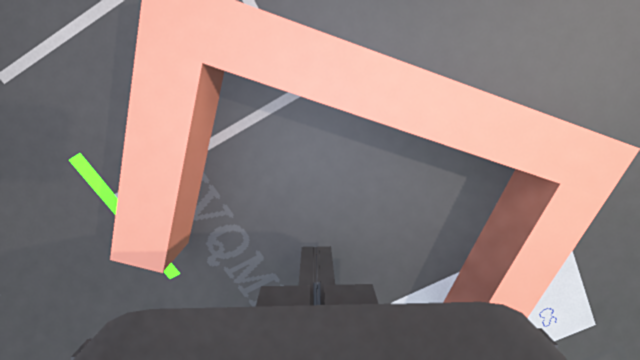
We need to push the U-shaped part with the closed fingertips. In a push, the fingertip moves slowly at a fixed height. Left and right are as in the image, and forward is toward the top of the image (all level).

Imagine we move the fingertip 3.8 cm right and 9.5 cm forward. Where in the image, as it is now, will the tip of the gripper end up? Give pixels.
(437, 2)

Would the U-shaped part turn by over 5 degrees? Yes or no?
No

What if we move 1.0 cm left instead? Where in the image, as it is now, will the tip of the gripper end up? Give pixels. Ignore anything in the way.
(292, 267)

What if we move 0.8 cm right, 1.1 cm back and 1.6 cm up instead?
(337, 319)
